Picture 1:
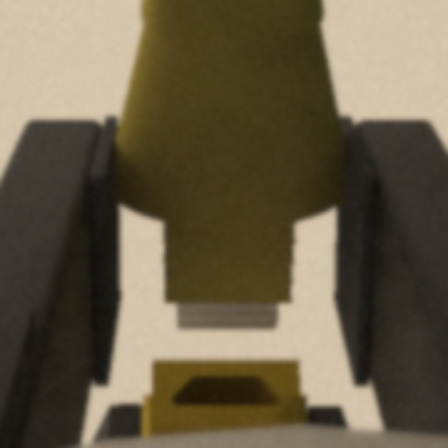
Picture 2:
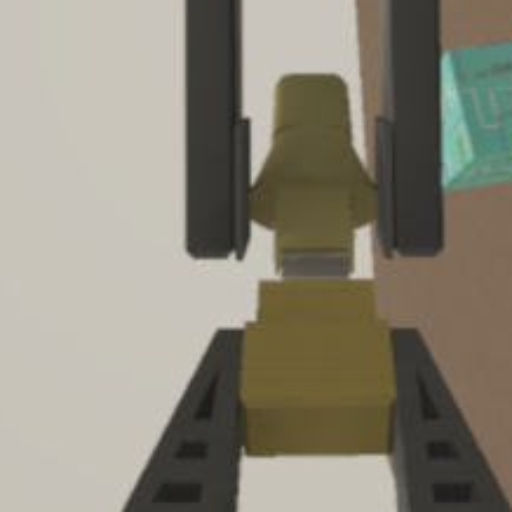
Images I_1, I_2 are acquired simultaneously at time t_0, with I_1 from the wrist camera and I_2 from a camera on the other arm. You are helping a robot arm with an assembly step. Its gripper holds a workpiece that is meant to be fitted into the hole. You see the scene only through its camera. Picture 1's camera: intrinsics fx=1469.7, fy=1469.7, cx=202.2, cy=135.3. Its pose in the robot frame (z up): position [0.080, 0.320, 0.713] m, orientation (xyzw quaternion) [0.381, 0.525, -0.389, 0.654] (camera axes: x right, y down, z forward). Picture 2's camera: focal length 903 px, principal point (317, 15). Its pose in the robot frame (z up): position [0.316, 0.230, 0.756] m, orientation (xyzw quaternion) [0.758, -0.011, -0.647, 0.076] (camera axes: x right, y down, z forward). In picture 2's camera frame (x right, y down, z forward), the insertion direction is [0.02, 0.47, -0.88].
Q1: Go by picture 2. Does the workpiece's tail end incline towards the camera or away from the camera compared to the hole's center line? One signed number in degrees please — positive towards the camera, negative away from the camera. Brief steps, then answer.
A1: Tip at (315, 284)
50 mm back along its center line: (312, 133)
If it were straight, that would be at (311, 115)
The difference has a component of 16.9 px away from the camera
At about 3.77 px/mm, that's 16.9 / 3.77 = 4.5 mm
Its tail end leans asin(4.5 / 50) = 5° that way, so its tip points towards the camera
Answer: -5
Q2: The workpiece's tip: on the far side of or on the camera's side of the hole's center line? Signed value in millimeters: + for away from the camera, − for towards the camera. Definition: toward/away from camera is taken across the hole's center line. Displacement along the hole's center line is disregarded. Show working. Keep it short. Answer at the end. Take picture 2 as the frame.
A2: Picture 2: tip at (315, 284), hole at (315, 299)
Picture 1: tip at (226, 320), hole at (226, 390)
Let g be the gap along the axis, d the offset away from picture 2's camera, and s the offset to the right in picture 2
s ≈ 0.0 mm
In picture 2 it looks 2.5 mm out along the axis: 0.71 g - 0.7 d = 2.5
In picture 1 it looks 8.2 mm out along the axis: 0.55 g + 0.83 d + 0.01 s = 8.2
Solving: g = 8.0 mm, d = 4.6 mm
Answer: 4.6
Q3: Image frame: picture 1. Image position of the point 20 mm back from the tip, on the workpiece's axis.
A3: (229, 198)
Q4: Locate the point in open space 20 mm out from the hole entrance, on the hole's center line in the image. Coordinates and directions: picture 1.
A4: (228, 289)
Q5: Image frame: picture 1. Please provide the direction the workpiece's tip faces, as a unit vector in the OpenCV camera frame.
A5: [0.00, 0.75, 0.66]
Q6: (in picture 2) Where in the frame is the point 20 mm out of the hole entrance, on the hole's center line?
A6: (314, 215)
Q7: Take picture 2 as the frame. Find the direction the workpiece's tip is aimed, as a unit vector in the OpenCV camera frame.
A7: [0.02, 0.39, -0.92]
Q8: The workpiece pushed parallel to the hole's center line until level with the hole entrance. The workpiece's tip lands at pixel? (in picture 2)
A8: (315, 320)
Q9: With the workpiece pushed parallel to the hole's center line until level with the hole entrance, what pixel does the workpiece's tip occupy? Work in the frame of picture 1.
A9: (226, 359)
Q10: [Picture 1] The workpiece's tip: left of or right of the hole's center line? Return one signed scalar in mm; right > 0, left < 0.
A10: -0.1
